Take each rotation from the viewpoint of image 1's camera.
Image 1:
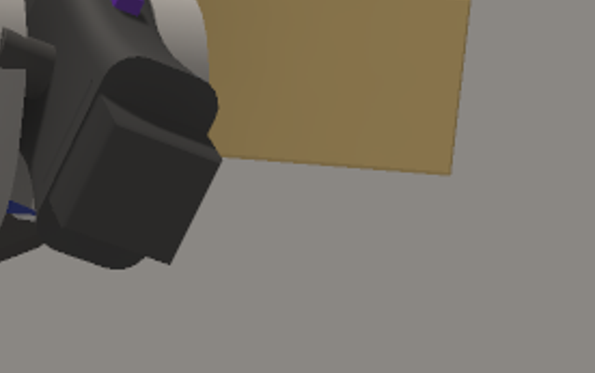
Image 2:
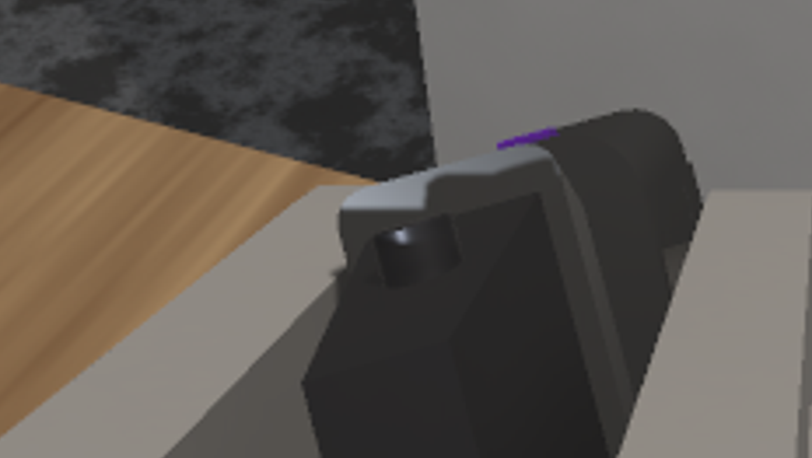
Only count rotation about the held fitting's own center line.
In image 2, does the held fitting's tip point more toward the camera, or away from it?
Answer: away

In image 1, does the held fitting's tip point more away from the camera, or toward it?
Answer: toward

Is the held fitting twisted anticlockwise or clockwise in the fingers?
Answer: clockwise
